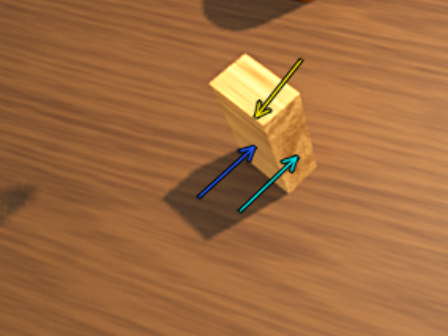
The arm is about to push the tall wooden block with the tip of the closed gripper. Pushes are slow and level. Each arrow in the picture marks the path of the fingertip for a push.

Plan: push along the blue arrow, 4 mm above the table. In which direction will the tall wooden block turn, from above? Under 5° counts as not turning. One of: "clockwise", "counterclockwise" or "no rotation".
clockwise
